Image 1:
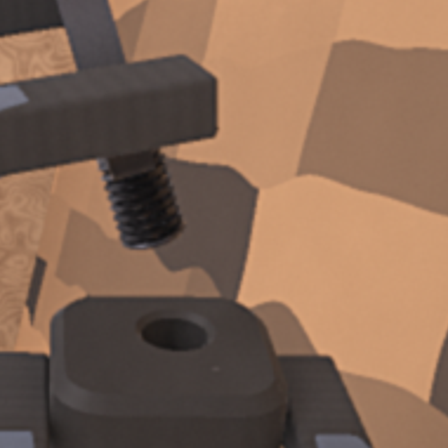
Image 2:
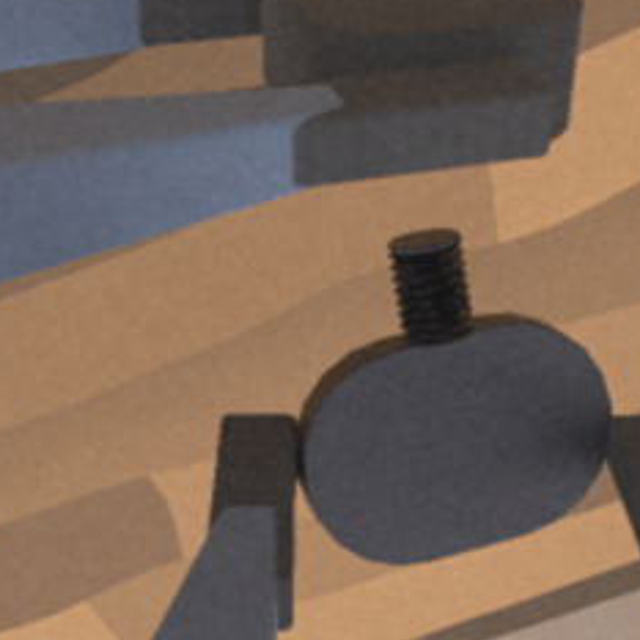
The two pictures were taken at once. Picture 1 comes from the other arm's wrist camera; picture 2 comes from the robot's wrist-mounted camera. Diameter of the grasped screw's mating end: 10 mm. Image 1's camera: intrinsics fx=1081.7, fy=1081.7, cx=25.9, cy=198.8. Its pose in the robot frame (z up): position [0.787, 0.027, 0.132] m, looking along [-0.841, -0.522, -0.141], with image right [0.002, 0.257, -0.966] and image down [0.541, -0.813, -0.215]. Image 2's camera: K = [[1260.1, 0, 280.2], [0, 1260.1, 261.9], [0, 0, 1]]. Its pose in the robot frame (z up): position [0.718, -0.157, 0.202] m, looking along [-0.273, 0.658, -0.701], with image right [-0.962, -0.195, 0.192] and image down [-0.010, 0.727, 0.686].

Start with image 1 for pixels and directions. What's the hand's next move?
Tilt the grasped screw's rear end 18° to the right and 4° nearer to the camera, pivoting on its tip. Move the grasped screw 4 mm to the right and 2 mm further from the camera. Then guide it straight in.
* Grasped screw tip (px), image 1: [153, 236]
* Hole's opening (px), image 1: [175, 329]
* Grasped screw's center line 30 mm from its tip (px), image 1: [96, 42]
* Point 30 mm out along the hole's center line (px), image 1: [187, 149]
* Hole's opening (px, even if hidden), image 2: [429, 102]
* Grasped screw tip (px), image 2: [423, 237]
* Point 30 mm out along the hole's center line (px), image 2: [416, 307]
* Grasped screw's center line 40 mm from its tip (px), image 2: [467, 520]
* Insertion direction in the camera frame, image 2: [0.00, -0.87, -0.49]
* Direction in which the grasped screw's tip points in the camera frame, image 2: [-0.18, -0.96, -0.24]
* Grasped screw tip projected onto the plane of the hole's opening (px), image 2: [431, 117]
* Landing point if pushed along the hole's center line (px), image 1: [147, 333]
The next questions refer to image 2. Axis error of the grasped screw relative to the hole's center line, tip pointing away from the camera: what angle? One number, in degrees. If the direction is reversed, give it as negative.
14
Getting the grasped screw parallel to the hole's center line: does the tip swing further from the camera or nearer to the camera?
Nearer
